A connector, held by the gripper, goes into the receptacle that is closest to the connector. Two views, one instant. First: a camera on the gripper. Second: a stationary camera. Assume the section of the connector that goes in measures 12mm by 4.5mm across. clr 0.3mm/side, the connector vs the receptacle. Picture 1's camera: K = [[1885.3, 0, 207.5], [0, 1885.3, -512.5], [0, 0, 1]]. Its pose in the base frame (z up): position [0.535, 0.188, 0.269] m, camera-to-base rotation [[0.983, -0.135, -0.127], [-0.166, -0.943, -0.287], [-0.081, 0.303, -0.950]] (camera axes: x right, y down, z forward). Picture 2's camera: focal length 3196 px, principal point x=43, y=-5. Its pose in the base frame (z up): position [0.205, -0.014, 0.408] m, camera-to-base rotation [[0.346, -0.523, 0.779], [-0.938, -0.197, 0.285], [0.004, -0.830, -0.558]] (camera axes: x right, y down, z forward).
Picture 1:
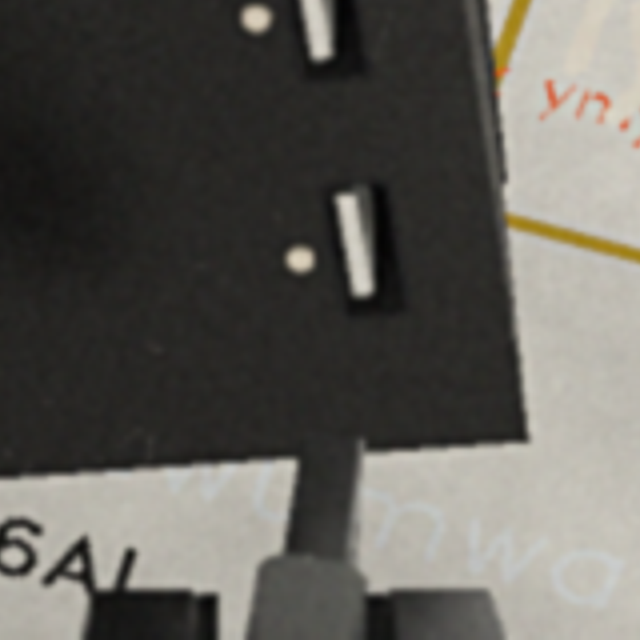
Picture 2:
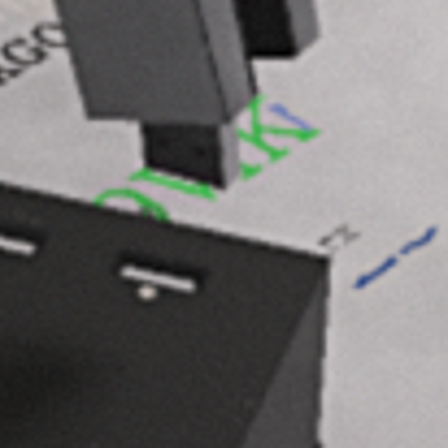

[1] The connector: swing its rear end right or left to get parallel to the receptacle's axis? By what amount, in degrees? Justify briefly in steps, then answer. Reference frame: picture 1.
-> Tip at x=330, y=502
10 mm back along its center line: x=315, y=615
If it were straight, that would be at x=328, y=624
The difference has a component of 12.6 px left
At about 15.05 px/mm, that's 12.6 / 15.05 = 0.8 mm
Its rear end leans asin(0.8 / 10) = 5° that way, so its tip points right
Final answer: right, 5°

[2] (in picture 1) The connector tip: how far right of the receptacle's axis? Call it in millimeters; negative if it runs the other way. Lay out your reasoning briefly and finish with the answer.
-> Tip at x=330, y=502, receptacle at x=365, y=250
Gap along the axis ≈ 20.1 mm
Pushed straight in, it lands at x=335, y=302
Its miss has a component of 29.4 px left
Scale that way ≈ 12.34 px/mm
Offset = 29.4 / 12.34 = 2.4 mm
Final answer: -2.4

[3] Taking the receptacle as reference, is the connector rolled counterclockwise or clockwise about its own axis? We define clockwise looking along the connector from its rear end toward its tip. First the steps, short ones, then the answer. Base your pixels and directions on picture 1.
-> Across its tip, its midline runs from x=299, y=498 to x=362, y=507
Matched to the receptacle, that would run from x=300, y=503 to x=361, y=502
So it's rolled about 10° clockwise
Final answer: clockwise

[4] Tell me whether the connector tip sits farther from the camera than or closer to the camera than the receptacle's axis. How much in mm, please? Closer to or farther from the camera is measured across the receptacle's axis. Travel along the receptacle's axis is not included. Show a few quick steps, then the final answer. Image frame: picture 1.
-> Picture 1: tip at x=330, y=502, receptacle at x=365, y=250
Picture 2: tip at x=192, y=171, receptacle at x=160, y=270
Let g be the gap along the axis, d the offset away from picture 1's camera, and s the offset to the right in picture 1
s ≈ -2.4 mm
In picture 1 it looks 16.9 mm out along the axis: 0.64 g + 0.77 d + 0.01 s = 16.9
In picture 2 it looks 12.8 mm out along the axis: 0.78 g - 0.28 d + 0.56 s = 12.8
Solving: g = 20.0 mm, d = 5.3 mm
Final answer: farther, 5.3 mm
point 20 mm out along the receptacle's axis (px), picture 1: x=365, y=444
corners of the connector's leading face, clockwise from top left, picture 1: x=301, y=427, x=364, y=435, x=359, y=576, x=297, y=567
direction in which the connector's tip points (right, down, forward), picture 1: [0.16, -0.24, 0.96]
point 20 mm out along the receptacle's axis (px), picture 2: x=164, y=150
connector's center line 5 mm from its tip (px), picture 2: x=189, y=141
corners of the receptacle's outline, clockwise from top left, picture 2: x=121, y=249, x=211, y=269, x=199, y=292, x=109, y=271
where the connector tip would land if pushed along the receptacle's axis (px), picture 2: x=187, y=292
